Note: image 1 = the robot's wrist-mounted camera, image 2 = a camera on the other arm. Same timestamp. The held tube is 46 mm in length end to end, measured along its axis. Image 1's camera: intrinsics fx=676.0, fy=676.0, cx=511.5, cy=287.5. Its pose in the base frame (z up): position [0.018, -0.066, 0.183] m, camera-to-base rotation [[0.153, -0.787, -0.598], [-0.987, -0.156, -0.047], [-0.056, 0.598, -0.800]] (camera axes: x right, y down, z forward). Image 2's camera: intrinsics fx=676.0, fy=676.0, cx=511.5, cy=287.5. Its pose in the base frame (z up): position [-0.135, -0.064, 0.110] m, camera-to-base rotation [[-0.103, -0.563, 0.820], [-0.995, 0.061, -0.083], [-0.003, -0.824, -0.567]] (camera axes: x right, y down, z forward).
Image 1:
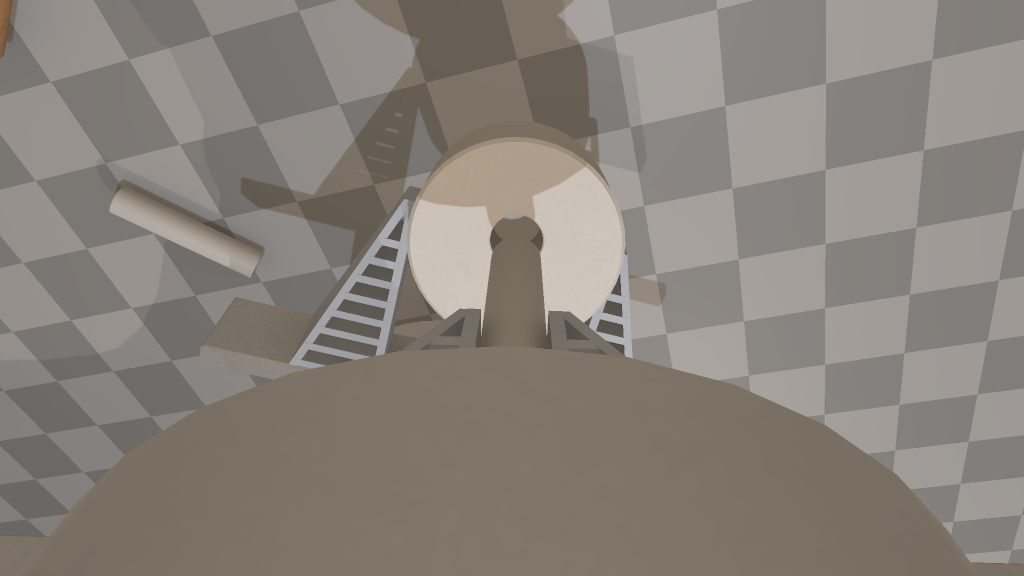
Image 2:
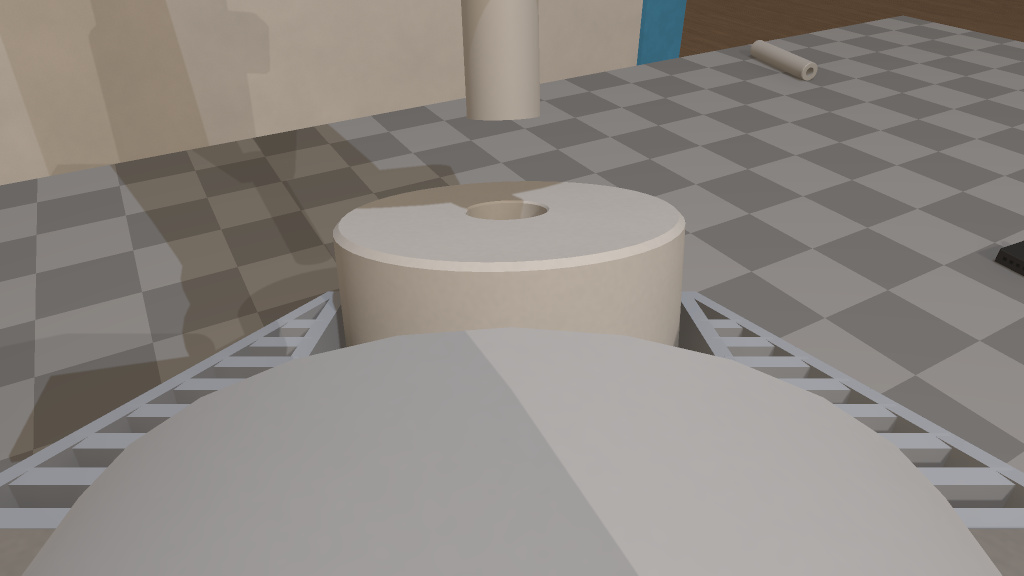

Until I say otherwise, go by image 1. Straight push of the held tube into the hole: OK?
Yes. It's lined up and straight, so slide it straight in.
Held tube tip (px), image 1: x=516, y=260
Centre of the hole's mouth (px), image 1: x=516, y=240
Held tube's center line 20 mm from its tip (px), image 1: x=514, y=302
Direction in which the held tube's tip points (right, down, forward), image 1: [0.01, -0.37, 0.93]
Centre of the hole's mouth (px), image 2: x=506, y=209
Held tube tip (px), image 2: x=503, y=116
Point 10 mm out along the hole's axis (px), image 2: x=504, y=132
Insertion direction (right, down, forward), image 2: [0.03, 0.94, 0.33]
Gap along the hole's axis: 12.0 mm
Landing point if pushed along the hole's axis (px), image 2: x=506, y=209
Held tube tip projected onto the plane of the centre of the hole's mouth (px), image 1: x=516, y=240
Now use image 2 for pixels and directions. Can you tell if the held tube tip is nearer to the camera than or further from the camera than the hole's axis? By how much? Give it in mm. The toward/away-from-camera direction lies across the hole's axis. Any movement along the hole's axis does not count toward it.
0.0 mm
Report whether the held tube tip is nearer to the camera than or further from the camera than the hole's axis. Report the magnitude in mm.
0.0 mm
